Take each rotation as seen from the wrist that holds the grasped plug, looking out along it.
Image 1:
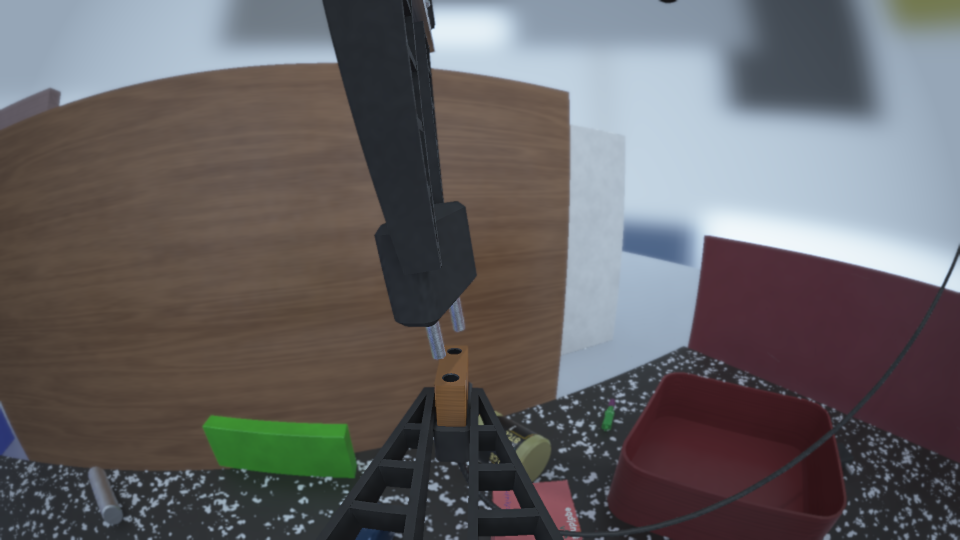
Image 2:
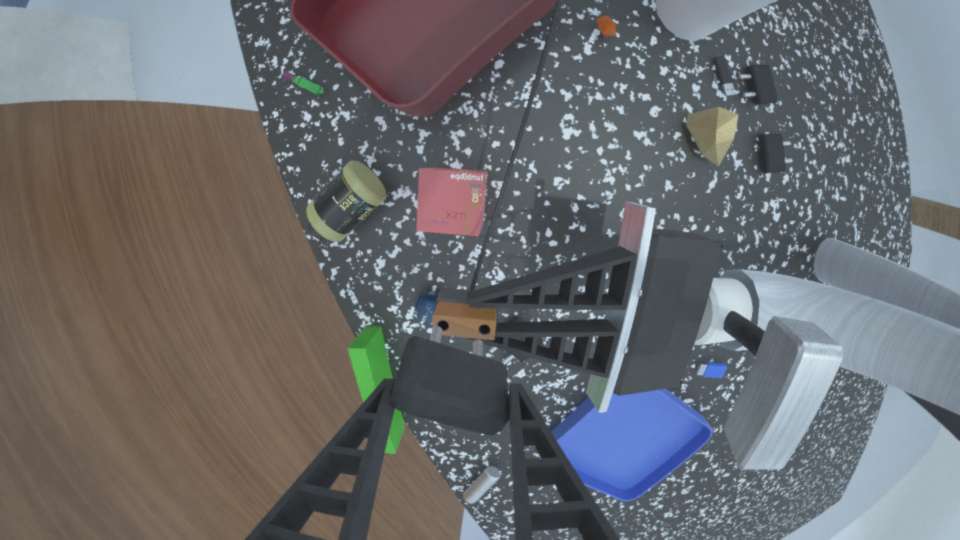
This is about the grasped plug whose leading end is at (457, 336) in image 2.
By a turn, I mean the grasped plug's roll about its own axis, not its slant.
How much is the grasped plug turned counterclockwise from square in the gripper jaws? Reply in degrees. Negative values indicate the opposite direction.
-20.3
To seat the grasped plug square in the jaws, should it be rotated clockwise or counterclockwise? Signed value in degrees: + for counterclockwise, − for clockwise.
20.3
